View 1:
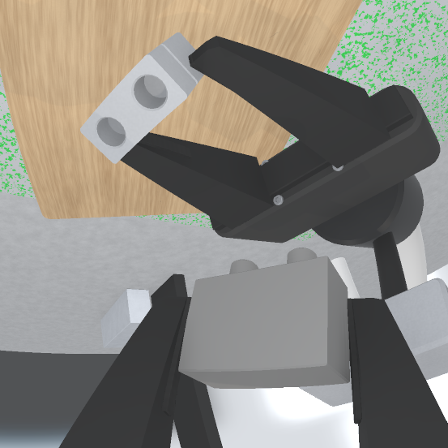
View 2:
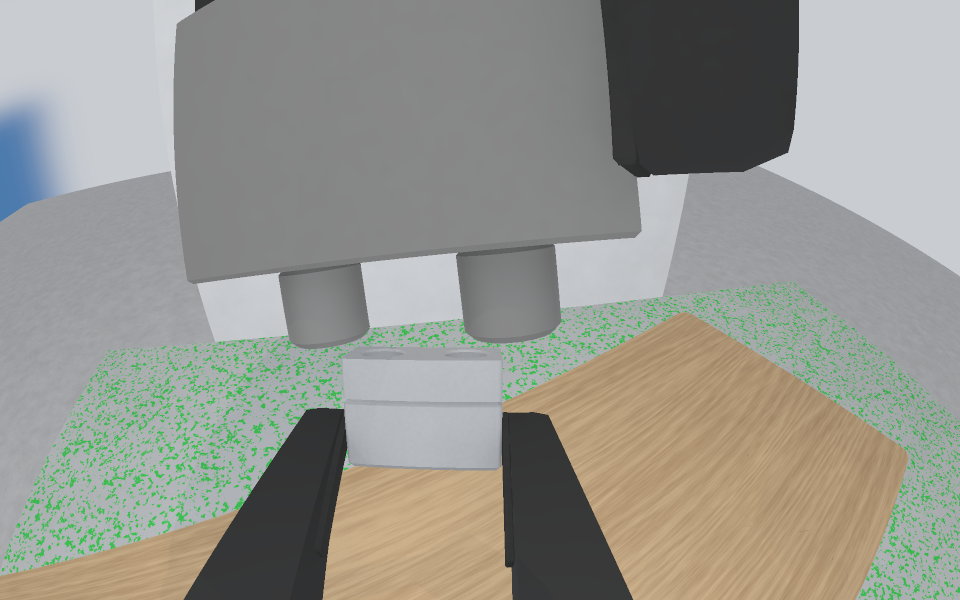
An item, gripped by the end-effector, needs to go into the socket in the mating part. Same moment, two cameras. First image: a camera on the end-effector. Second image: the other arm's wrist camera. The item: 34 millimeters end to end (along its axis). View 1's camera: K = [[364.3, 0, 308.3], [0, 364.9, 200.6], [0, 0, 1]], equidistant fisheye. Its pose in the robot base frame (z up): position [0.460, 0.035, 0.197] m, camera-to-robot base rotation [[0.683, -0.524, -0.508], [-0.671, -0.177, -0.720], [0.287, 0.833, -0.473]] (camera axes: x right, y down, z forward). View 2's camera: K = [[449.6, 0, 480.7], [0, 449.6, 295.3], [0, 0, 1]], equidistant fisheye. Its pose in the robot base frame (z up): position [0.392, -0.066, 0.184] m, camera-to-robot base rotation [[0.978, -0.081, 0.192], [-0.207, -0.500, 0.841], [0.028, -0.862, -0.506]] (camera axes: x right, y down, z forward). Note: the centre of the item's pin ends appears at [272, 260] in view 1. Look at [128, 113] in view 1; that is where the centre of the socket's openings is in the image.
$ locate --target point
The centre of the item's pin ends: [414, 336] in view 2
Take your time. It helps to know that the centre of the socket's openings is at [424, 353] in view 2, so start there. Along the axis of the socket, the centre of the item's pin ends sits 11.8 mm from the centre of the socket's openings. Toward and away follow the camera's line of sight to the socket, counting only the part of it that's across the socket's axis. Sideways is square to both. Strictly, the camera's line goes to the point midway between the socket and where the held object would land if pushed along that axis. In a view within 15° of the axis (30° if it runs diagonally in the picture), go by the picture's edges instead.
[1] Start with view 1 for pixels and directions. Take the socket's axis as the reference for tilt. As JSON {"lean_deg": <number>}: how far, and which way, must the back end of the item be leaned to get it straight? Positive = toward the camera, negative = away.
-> {"lean_deg": 8}
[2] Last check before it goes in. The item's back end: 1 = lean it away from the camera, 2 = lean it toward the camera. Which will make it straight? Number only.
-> 2
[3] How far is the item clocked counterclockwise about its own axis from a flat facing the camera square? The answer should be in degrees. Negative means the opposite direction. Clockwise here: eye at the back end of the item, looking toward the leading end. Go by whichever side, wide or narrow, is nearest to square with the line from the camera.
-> 30
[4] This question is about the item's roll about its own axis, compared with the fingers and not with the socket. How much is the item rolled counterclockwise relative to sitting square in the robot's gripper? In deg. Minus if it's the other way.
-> 21
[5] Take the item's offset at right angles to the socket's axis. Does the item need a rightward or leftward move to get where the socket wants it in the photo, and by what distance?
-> Leftward, 50.6 mm
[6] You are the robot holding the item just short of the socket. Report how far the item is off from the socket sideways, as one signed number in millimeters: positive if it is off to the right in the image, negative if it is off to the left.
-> +50.6 mm
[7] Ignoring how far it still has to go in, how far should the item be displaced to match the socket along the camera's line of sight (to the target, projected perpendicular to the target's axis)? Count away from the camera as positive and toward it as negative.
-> -19.6 mm
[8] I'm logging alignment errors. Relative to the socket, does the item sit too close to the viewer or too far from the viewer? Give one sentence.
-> It sits too far from the viewer.
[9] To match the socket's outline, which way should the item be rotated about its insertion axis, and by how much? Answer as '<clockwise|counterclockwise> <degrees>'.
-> counterclockwise 14
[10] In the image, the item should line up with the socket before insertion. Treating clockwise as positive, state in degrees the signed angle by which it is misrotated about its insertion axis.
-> +14°
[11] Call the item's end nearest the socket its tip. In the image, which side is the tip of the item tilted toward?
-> Left
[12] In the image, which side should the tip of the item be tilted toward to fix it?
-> Right
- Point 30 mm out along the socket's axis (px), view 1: [71, 182]
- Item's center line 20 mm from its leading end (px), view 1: [265, 326]
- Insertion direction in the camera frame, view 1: [0.00, -0.63, 0.78]
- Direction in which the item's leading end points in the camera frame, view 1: [0.03, -0.73, 0.68]
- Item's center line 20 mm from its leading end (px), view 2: [388, 111]
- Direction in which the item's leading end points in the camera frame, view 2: [0.11, 0.98, 0.16]
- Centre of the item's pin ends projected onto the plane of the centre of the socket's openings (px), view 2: [418, 458]
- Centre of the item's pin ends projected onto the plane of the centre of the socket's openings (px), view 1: [275, 231]
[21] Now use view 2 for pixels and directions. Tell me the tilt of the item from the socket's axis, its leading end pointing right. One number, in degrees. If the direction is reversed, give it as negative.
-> 7
